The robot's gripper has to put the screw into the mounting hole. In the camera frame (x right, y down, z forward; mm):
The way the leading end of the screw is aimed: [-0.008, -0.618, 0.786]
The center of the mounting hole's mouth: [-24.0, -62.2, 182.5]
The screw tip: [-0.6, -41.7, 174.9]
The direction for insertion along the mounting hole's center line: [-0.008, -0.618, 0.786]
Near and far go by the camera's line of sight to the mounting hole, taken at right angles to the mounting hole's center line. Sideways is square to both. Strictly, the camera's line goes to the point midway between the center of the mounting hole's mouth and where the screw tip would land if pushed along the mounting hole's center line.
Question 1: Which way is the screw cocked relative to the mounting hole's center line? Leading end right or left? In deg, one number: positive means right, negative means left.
0
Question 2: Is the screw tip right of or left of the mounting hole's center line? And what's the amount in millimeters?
Right, 24.7 mm
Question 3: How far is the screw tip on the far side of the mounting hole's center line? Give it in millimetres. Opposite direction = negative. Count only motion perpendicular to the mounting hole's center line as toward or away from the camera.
+7.6
